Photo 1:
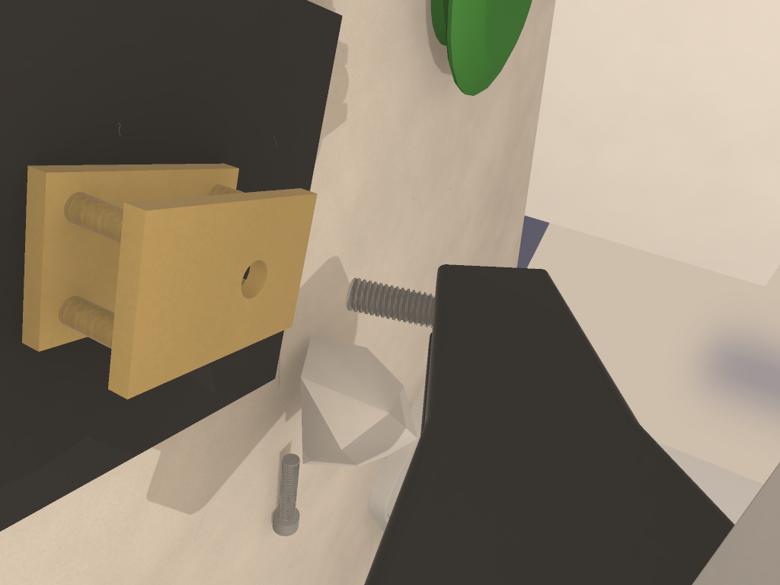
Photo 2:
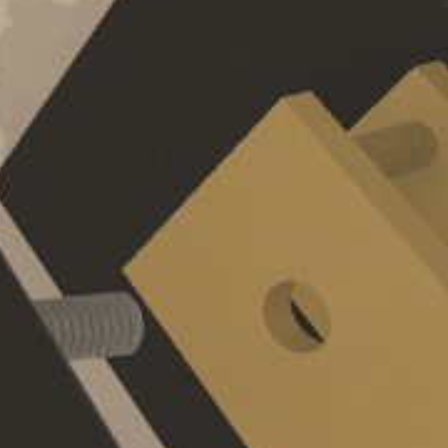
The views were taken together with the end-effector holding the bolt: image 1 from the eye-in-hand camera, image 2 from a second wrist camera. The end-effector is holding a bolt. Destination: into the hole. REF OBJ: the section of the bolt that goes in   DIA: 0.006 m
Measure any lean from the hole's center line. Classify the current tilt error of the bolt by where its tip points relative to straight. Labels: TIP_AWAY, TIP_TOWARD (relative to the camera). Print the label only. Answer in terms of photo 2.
TIP_TOWARD
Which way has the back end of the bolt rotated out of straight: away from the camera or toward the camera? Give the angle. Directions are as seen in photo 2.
Away from the camera, 8°
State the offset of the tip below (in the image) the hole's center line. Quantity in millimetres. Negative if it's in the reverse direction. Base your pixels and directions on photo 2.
-4.4
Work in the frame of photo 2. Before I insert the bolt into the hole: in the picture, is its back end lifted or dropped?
Lifted
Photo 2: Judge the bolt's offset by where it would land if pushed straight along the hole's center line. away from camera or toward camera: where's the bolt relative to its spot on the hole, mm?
away from camera, 3.5 mm
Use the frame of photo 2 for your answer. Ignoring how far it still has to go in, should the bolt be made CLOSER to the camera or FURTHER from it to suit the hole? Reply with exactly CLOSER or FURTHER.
CLOSER
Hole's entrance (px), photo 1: [254, 279]
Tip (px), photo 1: [351, 293]
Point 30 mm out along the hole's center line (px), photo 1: [408, 341]
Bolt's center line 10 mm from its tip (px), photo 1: [407, 305]
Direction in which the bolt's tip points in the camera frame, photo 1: [-0.97, -0.20, 0.16]
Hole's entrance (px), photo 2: [296, 316]
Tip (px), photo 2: [125, 323]
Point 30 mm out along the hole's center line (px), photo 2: [49, 402]
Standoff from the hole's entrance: 16.2 mm
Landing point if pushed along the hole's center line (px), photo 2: [249, 283]
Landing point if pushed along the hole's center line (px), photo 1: [274, 264]
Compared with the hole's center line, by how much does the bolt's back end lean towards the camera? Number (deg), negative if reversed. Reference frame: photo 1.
-11
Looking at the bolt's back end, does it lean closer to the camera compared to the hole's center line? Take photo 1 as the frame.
No
